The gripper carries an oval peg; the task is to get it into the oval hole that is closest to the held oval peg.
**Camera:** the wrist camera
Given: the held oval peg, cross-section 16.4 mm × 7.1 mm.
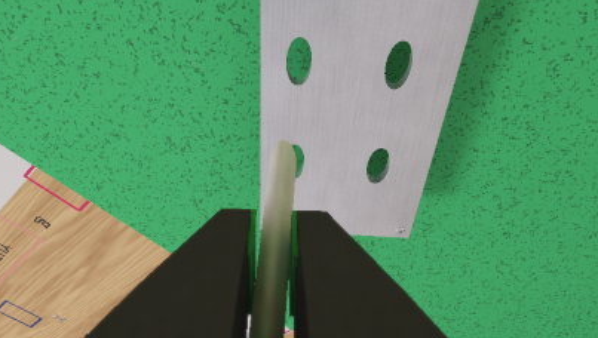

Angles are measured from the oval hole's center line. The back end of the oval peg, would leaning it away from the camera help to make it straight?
No

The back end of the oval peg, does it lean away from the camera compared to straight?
Yes

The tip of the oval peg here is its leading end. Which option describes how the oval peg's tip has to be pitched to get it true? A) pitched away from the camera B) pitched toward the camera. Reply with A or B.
A

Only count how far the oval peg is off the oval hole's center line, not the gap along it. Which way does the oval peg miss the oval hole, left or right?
left

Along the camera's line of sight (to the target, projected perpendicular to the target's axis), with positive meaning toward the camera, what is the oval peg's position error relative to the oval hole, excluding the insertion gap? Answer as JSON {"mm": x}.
{"mm": 2.2}
